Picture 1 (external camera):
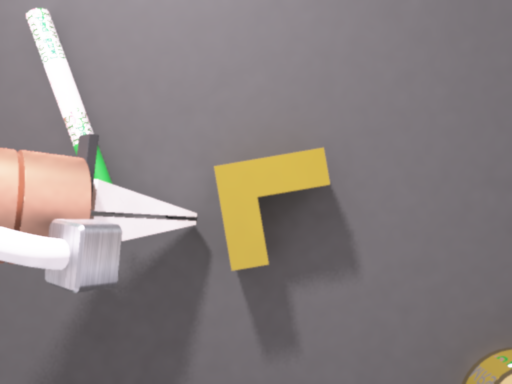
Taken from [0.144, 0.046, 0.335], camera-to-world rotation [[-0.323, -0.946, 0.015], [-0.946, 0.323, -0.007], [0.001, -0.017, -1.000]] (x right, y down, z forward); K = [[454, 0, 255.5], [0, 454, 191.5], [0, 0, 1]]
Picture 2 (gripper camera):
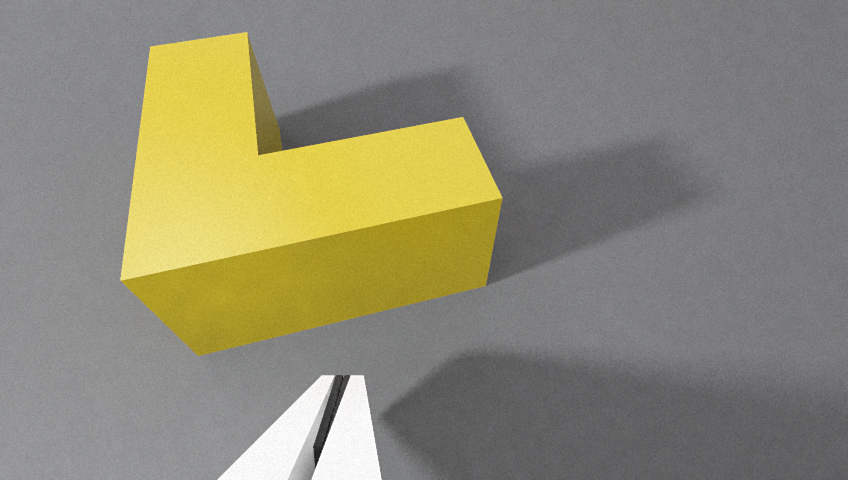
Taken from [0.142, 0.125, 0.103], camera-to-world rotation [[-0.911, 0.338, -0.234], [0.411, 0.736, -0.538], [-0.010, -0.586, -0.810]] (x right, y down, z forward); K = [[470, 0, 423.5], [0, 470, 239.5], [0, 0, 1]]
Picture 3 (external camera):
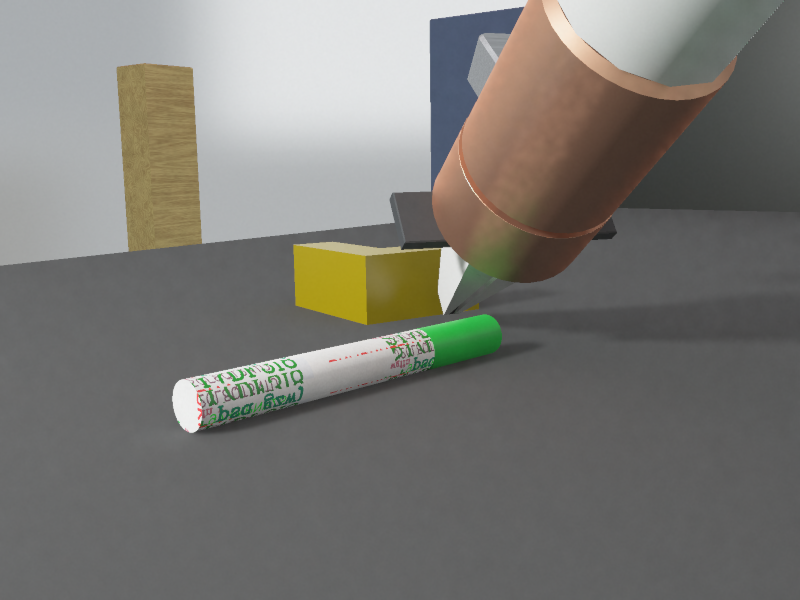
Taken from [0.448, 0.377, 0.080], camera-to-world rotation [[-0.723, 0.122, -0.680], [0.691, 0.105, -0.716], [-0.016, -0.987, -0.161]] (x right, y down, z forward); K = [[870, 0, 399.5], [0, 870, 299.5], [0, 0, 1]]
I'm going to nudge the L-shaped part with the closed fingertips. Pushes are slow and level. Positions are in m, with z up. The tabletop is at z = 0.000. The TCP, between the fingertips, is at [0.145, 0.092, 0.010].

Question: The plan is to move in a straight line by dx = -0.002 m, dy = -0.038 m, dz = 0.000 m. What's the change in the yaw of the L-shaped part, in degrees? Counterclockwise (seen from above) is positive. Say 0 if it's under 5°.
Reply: 0

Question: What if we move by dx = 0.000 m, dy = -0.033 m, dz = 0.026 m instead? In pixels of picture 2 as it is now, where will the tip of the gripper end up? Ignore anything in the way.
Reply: [269, 196]

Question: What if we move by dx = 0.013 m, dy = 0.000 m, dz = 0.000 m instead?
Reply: [279, 429]
